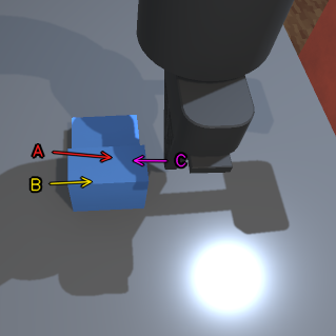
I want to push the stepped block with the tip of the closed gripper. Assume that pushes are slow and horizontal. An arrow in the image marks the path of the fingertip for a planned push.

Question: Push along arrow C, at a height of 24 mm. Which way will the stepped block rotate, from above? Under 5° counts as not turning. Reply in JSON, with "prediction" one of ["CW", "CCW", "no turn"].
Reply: {"prediction": "no turn"}
